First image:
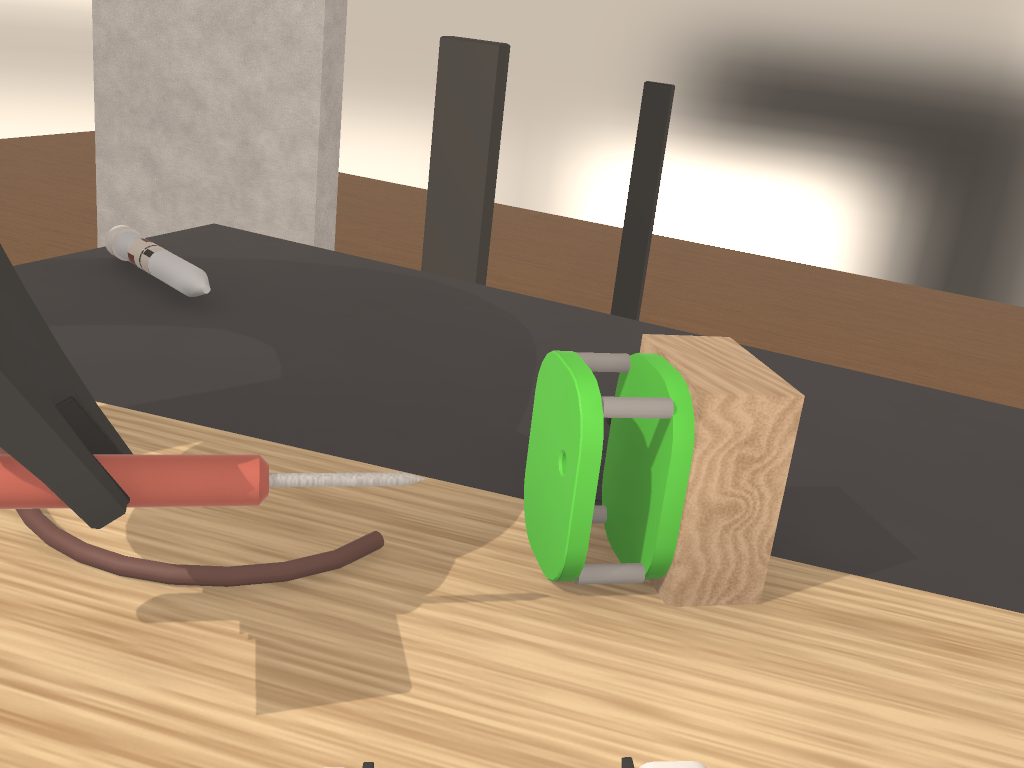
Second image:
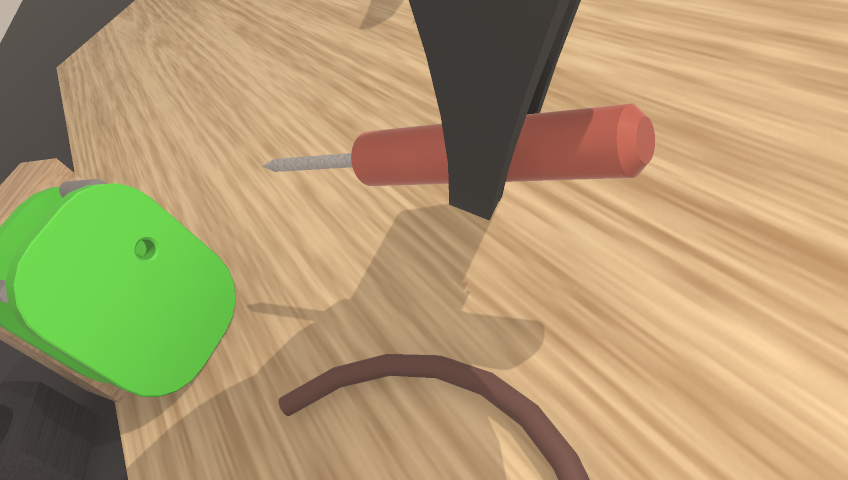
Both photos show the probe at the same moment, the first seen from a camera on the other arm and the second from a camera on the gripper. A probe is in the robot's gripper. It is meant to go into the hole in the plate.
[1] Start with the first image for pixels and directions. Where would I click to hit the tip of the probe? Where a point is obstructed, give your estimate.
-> (424, 479)
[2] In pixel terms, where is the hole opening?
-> (562, 463)
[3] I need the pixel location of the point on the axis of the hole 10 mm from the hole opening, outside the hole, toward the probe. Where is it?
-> (523, 462)
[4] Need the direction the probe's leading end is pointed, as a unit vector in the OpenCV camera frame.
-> [0.97, 0.02, 0.25]
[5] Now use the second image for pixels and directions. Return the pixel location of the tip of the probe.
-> (263, 166)
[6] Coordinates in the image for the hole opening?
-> (146, 249)
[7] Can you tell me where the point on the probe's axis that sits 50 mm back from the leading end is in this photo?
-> (429, 154)
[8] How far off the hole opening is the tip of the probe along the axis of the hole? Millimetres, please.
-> 37.9 mm
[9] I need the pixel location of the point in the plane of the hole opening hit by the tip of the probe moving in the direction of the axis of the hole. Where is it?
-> (177, 172)
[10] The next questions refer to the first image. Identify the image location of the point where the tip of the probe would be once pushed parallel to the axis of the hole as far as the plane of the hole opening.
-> (590, 478)
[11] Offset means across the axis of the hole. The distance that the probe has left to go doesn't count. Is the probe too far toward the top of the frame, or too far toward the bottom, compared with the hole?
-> Too far toward the bottom
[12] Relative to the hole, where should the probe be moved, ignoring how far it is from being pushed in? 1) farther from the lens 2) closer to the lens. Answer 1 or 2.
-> 1
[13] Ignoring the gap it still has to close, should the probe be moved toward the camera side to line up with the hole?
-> No
